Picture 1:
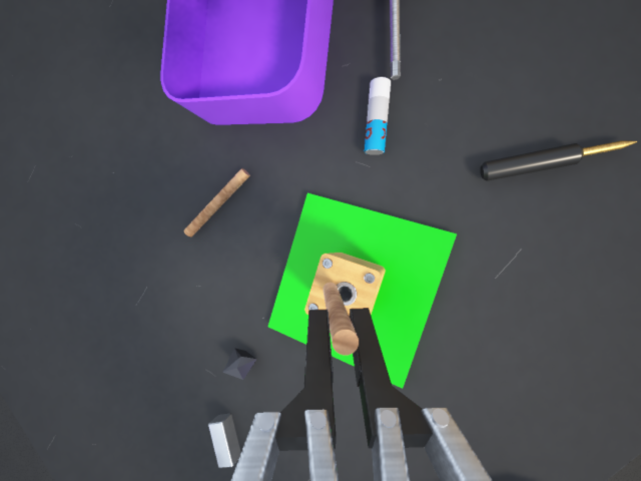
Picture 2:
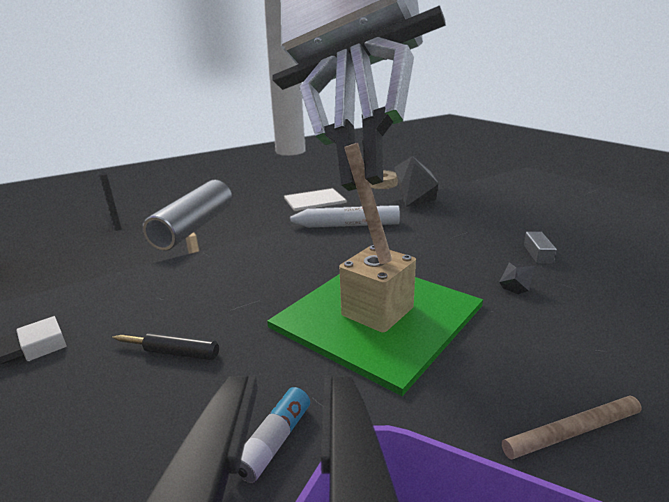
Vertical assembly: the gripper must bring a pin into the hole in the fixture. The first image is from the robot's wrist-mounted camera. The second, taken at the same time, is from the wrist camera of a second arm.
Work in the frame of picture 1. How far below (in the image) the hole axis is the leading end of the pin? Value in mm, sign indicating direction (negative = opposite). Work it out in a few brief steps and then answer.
Tip at [330, 289], hole at [344, 293]
Gap along the axis ≈ 1.6 mm
Pushed straight in, it lands at [330, 289]
Its miss has a component of 4.1 px toward the top of the picture
Scale that way ≈ 1.64 px/mm
Offset = 4.1 / 1.64 = 2.5 mm
=> -2.5
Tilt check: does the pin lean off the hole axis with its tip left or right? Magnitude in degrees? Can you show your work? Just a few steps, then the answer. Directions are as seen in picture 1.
Tip at [330, 289]
50 mm back along its center line: [337, 315]
If it were straight, that would be at [301, 305]
The difference has a component of 34.3 px right
At about 2.17 px/mm, that's 34.3 / 2.17 = 15.8 mm
Its tail end leans asin(15.8 / 50) = 18° that way, so its tip points left
=> left, 18 degrees
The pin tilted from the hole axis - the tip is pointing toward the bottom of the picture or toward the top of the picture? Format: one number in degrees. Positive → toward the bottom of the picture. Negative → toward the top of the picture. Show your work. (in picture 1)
Tip at [330, 289]
50 mm back along its center line: [337, 315]
If it were straight, that would be at [301, 305]
The difference has a component of 8.3 px toward the bottom of the picture
At about 2.26 px/mm, that's 8.3 / 2.26 = 3.7 mm
Its tail end leans asin(3.7 / 50) = 4° that way, so its tip points toward the top of the picture
=> -4
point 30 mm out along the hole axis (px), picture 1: [332, 303]
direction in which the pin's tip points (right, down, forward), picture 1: [0.01, -0.07, 1.00]
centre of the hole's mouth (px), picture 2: [374, 259]
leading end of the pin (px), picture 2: [385, 261]
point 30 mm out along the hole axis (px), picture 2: [374, 218]
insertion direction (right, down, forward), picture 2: [0.03, 0.90, 0.44]
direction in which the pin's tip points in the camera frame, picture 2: [0.30, 0.92, 0.25]
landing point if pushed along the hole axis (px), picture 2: [385, 263]
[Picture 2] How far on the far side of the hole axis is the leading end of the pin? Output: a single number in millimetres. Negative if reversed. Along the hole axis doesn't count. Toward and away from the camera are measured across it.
-4.7
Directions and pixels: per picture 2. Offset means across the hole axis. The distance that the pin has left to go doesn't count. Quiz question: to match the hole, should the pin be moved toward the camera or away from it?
Away from it
